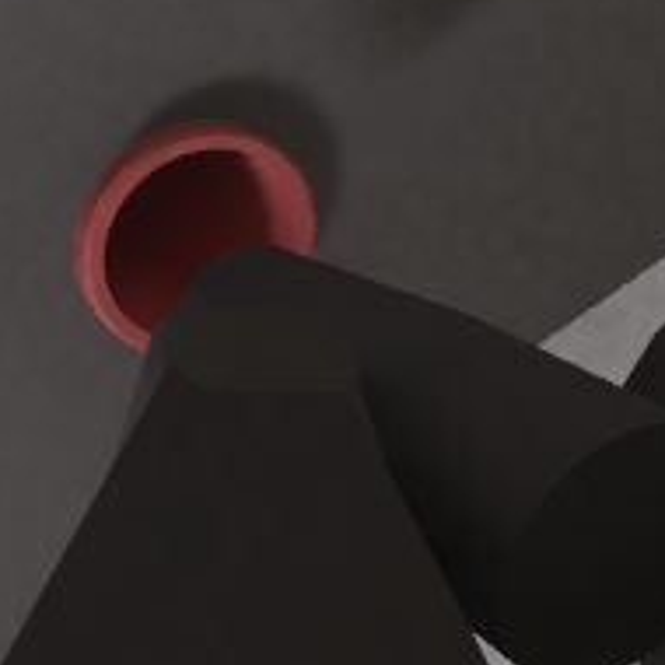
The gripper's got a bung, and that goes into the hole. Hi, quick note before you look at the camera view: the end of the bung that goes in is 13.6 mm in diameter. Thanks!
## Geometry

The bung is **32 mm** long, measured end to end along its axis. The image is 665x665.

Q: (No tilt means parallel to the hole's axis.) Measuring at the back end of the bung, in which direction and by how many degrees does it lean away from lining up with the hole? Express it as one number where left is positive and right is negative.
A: -12°
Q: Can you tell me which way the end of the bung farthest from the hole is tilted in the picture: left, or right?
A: Right
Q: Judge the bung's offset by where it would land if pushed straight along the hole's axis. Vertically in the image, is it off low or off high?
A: Low
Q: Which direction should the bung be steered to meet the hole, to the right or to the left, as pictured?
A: It should be steered to the right.
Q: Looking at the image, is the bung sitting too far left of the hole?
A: Yes
